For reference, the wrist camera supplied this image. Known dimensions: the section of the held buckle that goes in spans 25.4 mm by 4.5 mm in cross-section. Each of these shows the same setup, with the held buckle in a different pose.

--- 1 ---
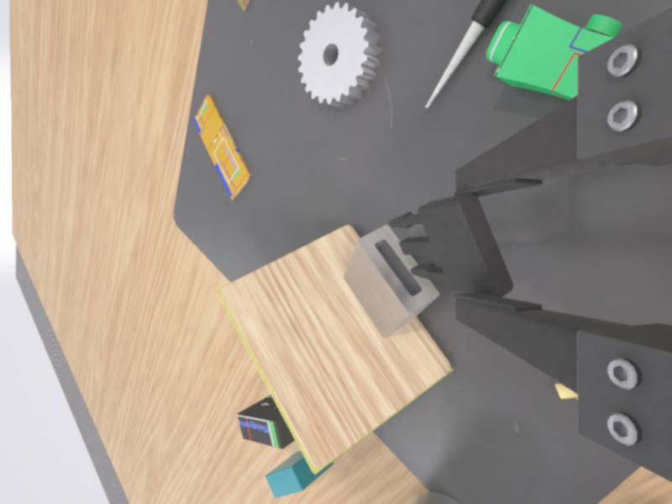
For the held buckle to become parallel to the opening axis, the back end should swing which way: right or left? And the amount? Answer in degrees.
9.8° left
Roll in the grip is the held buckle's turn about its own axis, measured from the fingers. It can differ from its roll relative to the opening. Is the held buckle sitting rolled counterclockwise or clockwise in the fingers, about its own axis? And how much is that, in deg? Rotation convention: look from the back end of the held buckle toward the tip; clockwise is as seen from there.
26.3° counterclockwise
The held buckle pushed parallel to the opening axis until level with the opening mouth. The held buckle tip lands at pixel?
(395, 260)

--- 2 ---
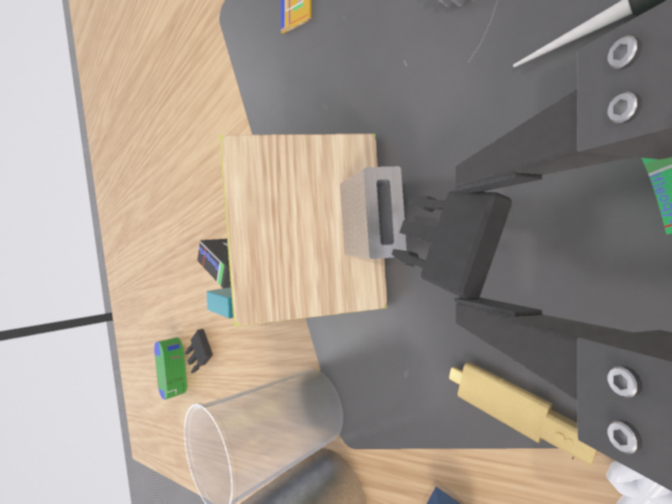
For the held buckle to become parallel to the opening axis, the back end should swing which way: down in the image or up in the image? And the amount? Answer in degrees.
9.1° up
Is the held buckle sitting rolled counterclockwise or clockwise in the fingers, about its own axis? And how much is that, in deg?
15.8° clockwise
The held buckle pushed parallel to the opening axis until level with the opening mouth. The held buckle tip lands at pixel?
(393, 229)

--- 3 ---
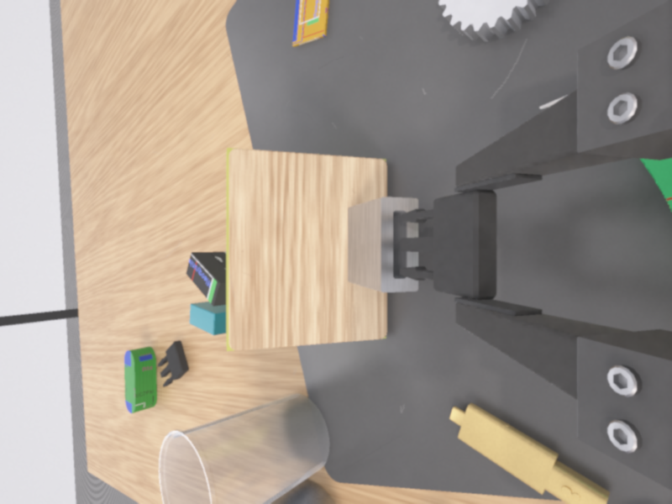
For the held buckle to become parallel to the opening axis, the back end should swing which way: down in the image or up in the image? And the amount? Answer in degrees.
0.0°
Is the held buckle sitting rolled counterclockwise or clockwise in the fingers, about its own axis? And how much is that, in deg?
0.0°
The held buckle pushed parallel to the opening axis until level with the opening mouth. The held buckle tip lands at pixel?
(399, 244)

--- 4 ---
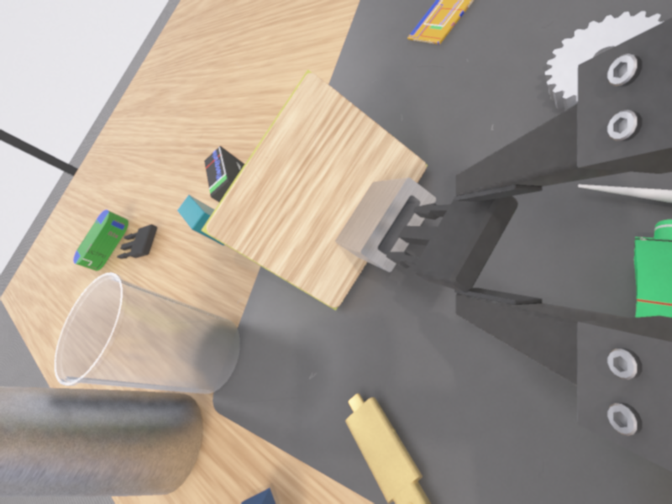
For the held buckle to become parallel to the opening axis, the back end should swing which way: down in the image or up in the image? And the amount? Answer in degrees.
3.3° down
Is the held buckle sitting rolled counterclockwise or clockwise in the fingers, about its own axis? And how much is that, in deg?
31.8° clockwise
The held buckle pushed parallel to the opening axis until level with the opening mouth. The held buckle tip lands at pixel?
(392, 231)

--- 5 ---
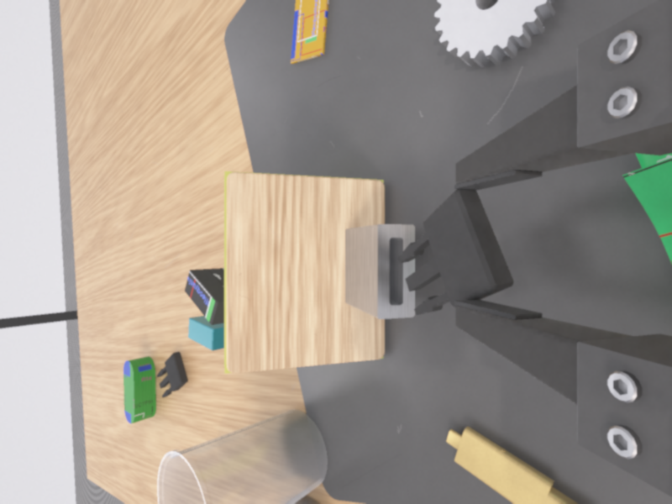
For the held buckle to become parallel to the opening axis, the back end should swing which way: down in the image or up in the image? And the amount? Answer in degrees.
21.2° down
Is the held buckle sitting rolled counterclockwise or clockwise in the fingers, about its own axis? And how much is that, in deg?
8.8° counterclockwise
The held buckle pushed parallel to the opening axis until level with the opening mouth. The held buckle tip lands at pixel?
(401, 282)

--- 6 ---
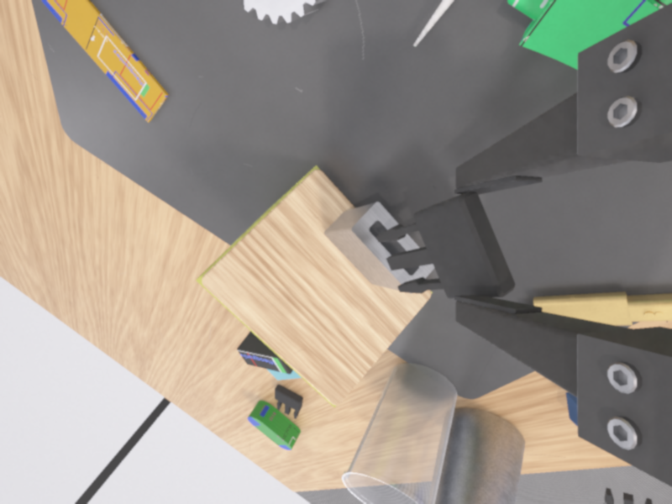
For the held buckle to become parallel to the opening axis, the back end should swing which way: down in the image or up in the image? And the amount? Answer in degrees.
8.6° down
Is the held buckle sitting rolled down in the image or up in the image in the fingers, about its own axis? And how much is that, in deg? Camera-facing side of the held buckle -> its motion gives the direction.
21.9° down
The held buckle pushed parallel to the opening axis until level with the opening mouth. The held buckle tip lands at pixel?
(383, 261)
